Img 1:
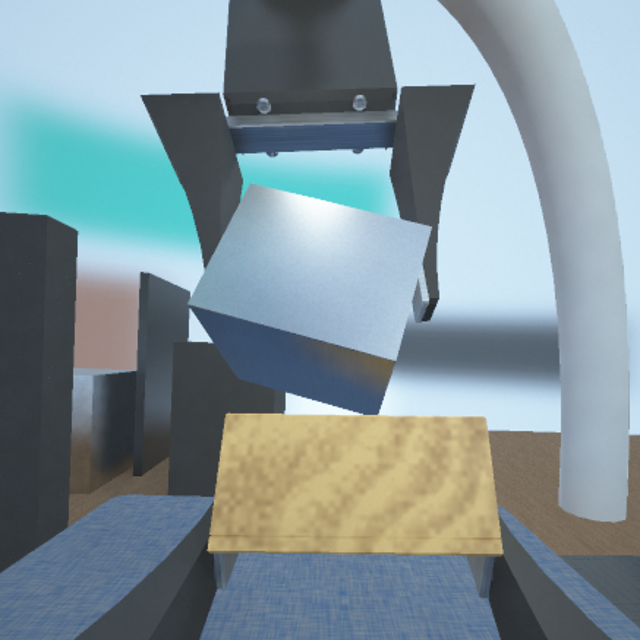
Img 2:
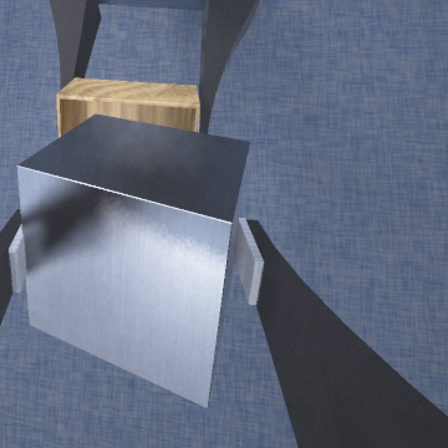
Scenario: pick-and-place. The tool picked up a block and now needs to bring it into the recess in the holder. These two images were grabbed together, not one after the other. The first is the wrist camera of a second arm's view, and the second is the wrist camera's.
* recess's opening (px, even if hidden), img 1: (353, 441)
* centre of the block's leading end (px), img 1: (299, 371)
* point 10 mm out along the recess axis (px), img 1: (353, 404)
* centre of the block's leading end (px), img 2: (162, 195)
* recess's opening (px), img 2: (124, 164)
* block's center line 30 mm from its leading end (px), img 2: (125, 258)
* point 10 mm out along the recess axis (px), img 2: (120, 178)
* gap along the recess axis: 19.1 mm
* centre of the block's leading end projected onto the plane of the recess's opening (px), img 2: (164, 167)
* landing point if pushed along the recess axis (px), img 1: (294, 440)

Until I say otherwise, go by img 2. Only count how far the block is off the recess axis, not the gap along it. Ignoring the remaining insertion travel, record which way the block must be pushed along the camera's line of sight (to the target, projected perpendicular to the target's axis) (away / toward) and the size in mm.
Away, 2.3 mm

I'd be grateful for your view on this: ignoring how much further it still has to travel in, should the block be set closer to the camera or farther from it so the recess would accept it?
farther

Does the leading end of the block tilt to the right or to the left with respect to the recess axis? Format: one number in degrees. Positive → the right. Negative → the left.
16

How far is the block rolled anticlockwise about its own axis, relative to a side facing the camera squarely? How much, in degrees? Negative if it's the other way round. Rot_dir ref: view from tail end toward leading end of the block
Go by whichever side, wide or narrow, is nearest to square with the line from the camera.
23

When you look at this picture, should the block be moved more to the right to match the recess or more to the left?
left

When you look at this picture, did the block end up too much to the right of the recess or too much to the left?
right
